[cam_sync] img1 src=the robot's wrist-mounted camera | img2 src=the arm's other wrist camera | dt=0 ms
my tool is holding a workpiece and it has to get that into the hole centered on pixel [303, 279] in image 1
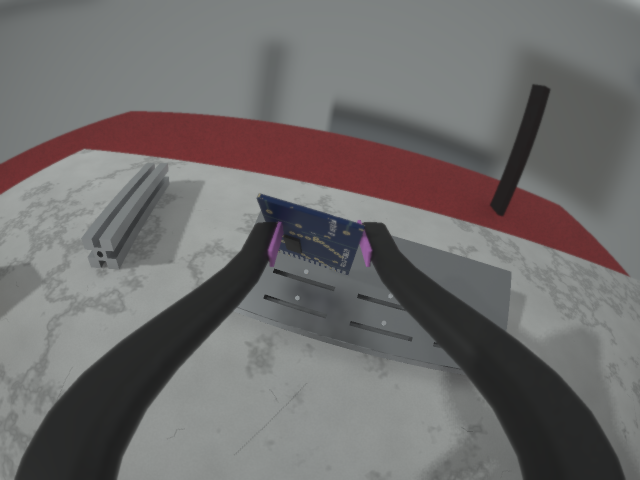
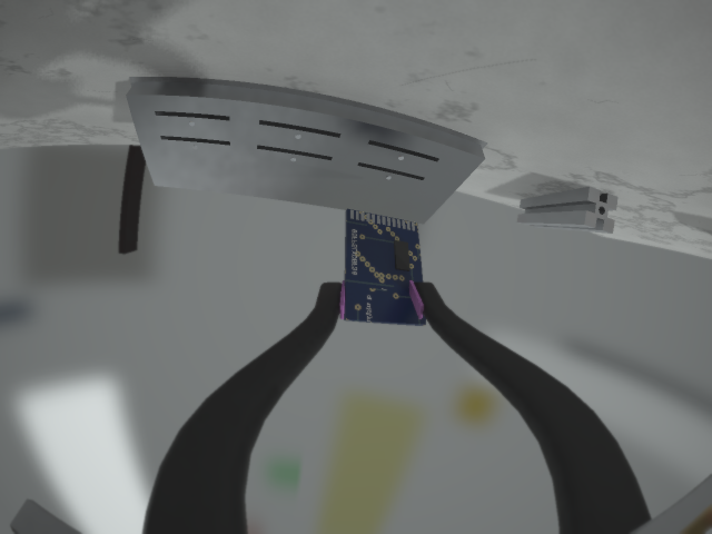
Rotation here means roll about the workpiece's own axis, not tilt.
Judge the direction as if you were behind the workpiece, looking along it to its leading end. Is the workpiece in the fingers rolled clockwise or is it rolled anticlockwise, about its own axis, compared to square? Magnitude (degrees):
clockwise, 19°
